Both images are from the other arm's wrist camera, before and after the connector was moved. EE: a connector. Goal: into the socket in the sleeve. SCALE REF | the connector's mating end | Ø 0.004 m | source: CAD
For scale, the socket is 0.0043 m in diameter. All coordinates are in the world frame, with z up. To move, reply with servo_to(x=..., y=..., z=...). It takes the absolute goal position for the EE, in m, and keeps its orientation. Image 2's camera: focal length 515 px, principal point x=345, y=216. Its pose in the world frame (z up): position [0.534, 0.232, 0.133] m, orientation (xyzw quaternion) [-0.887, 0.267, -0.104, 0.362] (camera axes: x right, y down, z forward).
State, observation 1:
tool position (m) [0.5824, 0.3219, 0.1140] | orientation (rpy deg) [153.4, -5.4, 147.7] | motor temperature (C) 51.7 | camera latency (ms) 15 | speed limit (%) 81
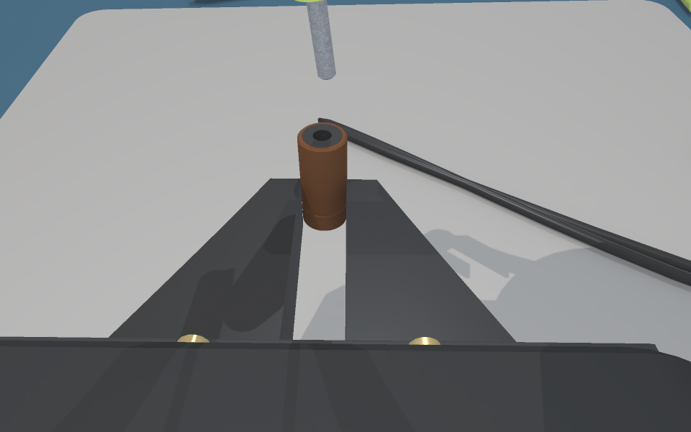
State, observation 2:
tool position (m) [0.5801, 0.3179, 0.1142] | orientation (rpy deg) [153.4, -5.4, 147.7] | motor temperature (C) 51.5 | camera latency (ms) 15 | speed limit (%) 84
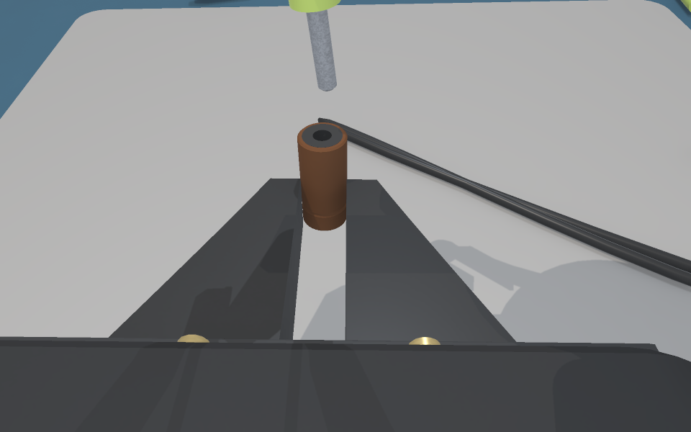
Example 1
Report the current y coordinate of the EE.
0.3179

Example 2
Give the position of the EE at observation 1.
[0.5824, 0.3219, 0.1140]
